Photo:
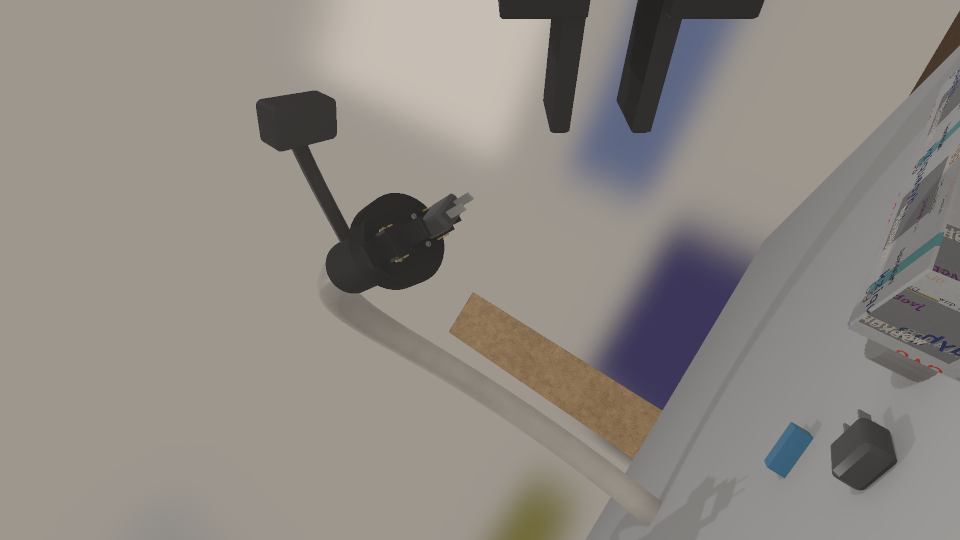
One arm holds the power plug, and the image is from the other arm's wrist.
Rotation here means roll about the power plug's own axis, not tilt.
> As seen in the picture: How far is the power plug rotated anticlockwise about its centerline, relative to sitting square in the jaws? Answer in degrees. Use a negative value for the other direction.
21
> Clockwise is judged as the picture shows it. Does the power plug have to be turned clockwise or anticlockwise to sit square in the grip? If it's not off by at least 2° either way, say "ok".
clockwise
